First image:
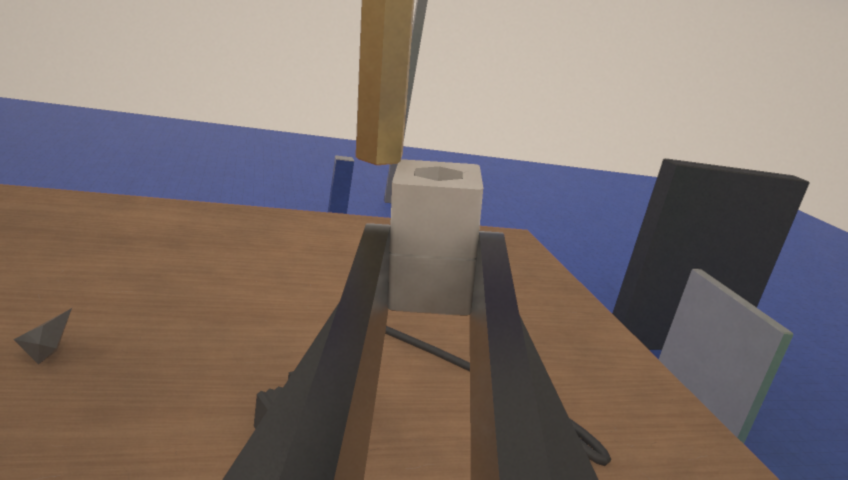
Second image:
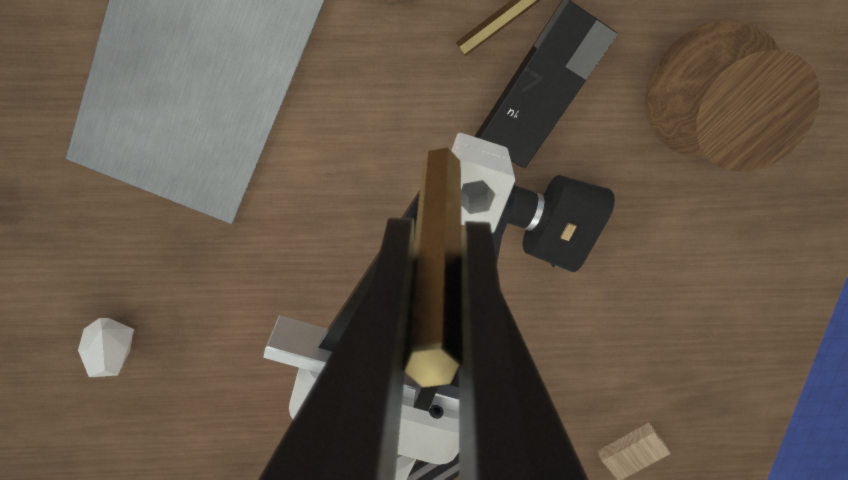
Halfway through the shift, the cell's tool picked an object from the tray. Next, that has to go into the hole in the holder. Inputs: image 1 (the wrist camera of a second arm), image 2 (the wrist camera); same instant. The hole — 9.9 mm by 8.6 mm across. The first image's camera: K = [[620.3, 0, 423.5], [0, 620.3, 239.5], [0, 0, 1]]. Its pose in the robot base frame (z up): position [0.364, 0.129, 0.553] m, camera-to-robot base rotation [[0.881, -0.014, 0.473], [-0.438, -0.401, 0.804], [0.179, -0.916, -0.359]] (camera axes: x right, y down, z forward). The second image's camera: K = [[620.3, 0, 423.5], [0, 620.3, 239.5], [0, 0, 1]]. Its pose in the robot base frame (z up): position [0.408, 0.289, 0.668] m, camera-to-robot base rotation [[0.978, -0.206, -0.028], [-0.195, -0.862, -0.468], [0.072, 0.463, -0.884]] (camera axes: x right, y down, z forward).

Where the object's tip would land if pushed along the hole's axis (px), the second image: (441, 162)
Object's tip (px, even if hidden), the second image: (441, 163)
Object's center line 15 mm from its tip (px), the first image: (384, 77)
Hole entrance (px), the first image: (438, 173)
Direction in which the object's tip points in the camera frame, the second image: [0.04, -0.53, 0.84]
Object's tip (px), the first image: (379, 157)
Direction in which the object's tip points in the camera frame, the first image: [-0.09, 0.88, 0.46]
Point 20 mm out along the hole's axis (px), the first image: (446, 57)
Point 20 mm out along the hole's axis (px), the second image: (478, 230)

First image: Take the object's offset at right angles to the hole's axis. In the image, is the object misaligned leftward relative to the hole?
Yes

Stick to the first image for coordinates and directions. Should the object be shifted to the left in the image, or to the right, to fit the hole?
It should be shifted to the right.
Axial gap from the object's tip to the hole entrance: 0.0006 m
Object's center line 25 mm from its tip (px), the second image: (439, 213)
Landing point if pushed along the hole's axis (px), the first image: (379, 160)
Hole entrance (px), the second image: (476, 197)

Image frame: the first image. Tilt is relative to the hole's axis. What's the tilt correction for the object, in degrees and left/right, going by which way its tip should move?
1.7° right

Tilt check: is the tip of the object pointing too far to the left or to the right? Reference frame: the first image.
left

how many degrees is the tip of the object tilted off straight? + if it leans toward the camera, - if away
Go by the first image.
-6.1°

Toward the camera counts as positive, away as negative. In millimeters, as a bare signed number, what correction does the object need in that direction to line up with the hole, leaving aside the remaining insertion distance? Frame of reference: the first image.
6.6

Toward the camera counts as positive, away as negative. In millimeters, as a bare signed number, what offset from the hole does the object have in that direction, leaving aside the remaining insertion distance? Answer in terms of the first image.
-6.6
